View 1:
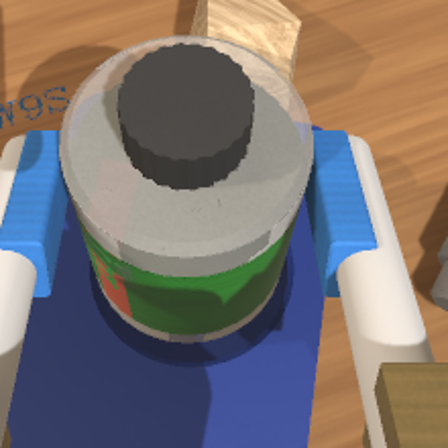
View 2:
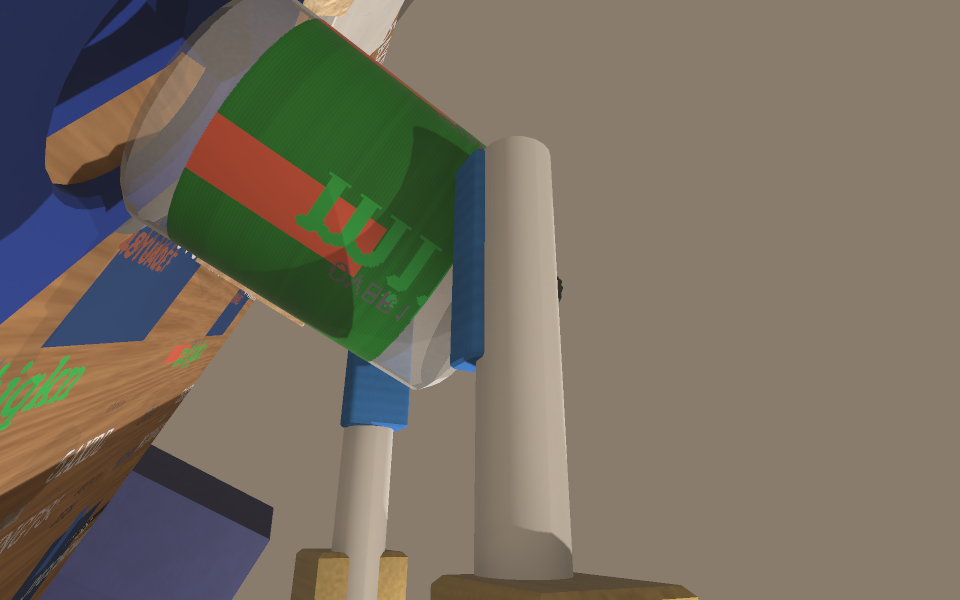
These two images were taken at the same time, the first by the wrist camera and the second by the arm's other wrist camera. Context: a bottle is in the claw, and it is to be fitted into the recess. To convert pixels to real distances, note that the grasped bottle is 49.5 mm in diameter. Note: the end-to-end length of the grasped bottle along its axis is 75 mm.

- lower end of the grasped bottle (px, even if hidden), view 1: (188, 252)
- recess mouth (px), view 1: (191, 264)
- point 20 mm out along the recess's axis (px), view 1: (192, 236)
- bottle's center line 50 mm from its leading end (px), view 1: (186, 165)
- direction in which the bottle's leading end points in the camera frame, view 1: [0.01, 0.46, 0.89]
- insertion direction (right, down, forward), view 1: [0.00, 0.46, 0.89]
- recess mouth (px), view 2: (169, 84)
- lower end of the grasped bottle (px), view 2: (208, 104)
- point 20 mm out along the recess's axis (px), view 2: (266, 152)
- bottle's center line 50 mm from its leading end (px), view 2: (430, 257)
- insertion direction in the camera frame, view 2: [-0.80, -0.55, -0.24]
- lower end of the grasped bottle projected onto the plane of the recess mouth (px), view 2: (172, 78)
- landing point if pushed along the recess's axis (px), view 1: (188, 262)

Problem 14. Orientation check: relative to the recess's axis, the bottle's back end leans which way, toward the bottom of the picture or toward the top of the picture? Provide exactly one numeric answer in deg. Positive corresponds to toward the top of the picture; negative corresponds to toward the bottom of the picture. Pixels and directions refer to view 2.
0

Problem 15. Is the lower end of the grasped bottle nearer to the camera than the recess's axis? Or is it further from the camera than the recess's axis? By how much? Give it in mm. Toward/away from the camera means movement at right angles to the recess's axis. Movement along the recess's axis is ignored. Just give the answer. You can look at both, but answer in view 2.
0 mm

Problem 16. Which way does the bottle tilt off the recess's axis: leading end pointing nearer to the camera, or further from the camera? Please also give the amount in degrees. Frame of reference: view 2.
0°
